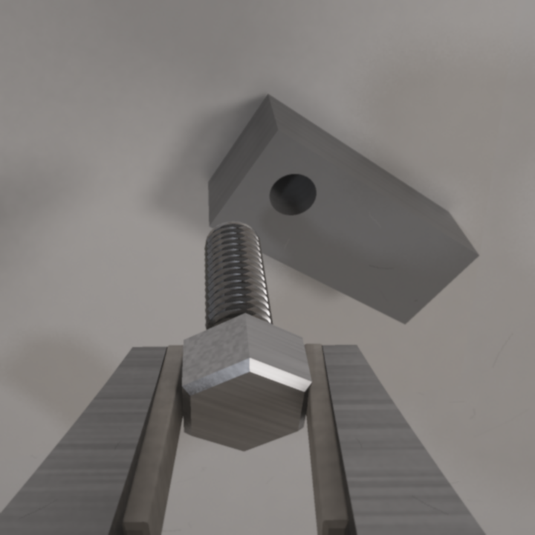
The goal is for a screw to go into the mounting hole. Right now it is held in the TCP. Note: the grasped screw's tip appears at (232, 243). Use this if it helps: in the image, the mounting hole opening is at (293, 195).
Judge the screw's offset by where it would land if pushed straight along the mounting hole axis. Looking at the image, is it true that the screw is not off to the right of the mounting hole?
Yes

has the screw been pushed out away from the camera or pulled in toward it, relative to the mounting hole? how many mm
pulled in toward the camera, 10.3 mm

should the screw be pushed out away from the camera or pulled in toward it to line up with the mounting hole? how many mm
pushed out away from the camera, 10.3 mm
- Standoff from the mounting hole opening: 29.5 mm
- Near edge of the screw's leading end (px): (227, 220)
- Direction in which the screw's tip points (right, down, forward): [-0.10, -0.61, 0.79]
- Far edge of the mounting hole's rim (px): (295, 214)
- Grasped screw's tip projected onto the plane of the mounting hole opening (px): (226, 166)
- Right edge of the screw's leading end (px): (259, 238)
